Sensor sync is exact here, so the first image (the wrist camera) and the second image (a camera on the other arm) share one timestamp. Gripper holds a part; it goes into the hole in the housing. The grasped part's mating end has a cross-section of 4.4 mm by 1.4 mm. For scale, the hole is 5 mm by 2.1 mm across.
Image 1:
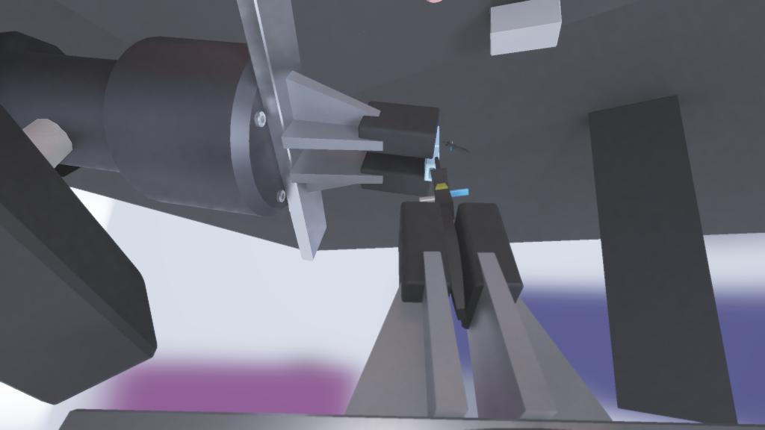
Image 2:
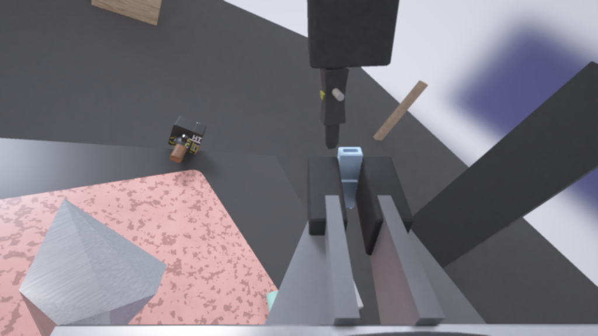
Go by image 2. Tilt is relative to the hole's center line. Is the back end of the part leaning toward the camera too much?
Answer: No
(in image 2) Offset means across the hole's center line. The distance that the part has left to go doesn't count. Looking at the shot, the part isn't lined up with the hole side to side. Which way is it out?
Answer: Left
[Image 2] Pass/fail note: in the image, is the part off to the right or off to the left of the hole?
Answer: Off to the left
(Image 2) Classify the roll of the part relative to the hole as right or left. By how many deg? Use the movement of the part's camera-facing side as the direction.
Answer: 11.4 degrees right
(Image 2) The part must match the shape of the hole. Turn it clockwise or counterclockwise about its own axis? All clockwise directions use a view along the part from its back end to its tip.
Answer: clockwise
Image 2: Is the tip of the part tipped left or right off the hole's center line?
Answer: right
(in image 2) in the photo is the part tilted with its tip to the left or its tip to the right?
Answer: right
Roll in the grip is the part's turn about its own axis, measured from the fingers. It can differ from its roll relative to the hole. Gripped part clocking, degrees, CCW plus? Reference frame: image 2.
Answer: +11.4°
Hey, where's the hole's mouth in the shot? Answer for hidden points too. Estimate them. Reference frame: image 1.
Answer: (431, 173)
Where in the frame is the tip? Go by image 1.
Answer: (436, 159)
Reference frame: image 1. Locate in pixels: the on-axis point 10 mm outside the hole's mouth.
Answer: (431, 192)
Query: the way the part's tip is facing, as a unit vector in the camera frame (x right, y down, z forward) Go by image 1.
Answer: [0.02, -0.69, 0.73]
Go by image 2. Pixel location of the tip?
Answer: (331, 148)
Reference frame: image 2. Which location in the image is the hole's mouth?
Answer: (350, 150)
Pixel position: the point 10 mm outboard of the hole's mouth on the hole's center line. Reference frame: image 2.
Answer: (354, 124)
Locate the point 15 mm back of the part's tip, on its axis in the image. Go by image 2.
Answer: (332, 105)
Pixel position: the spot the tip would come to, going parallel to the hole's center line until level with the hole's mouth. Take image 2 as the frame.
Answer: (331, 148)
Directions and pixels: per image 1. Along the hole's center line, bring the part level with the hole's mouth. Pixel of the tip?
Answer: (436, 159)
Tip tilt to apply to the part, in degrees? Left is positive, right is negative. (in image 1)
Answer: -5.1°
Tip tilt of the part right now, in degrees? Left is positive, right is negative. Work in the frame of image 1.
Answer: +5.1°
